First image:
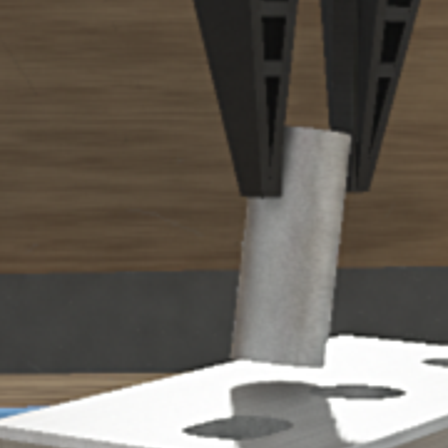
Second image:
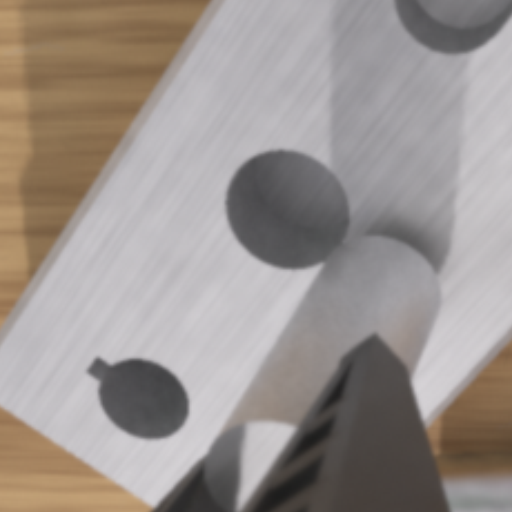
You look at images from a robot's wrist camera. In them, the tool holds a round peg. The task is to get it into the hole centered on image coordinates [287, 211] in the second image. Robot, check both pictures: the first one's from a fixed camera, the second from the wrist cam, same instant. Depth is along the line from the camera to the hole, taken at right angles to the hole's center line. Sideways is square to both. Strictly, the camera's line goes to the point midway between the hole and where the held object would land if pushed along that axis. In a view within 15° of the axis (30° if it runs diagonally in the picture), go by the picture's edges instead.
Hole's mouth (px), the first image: [358, 391]
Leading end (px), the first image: [277, 363]
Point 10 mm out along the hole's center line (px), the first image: [359, 338]
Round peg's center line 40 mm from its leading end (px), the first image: [301, 151]
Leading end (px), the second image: [380, 291]
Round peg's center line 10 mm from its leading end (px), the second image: [361, 328]
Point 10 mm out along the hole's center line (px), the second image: [270, 237]
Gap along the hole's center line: 3.6 mm
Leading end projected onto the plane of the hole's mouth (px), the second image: [384, 281]
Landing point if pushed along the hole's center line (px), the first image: [277, 382]
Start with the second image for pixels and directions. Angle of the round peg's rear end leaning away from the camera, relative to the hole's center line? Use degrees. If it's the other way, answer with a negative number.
8
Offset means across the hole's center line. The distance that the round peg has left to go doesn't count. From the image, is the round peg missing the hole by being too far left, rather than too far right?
No
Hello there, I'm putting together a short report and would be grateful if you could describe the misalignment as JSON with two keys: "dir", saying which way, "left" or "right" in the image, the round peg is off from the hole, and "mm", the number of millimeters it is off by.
{"dir": "right", "mm": 16.9}
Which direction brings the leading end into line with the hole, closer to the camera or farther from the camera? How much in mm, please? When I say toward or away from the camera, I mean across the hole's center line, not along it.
Closer, 3.1 mm
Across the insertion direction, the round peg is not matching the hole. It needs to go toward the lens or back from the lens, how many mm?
Toward the lens, 3.1 mm.
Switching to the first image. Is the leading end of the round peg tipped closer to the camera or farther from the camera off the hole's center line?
Closer
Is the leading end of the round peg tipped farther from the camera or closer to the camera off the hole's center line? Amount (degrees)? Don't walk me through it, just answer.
Closer, 6°
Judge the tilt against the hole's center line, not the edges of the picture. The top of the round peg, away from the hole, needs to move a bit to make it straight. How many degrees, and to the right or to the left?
5° to the left
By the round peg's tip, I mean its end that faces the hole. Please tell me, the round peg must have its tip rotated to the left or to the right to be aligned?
To the right.
